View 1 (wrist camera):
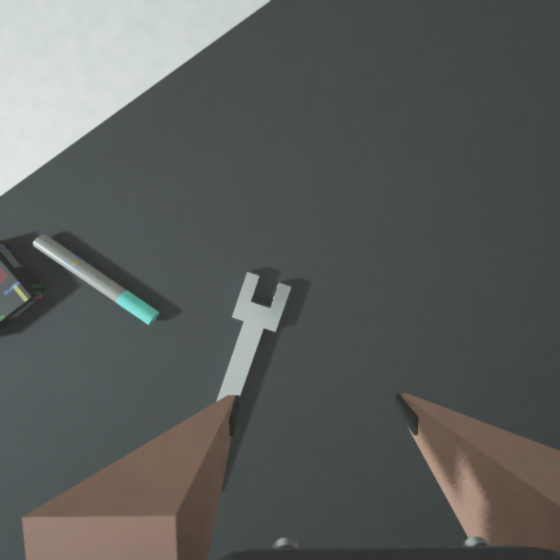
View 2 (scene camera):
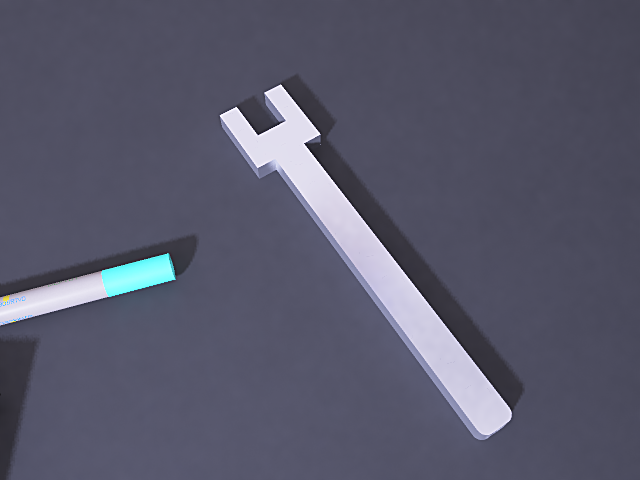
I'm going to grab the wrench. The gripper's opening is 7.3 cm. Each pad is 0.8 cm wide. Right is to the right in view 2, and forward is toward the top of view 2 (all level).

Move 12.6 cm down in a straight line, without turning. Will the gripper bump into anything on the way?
No
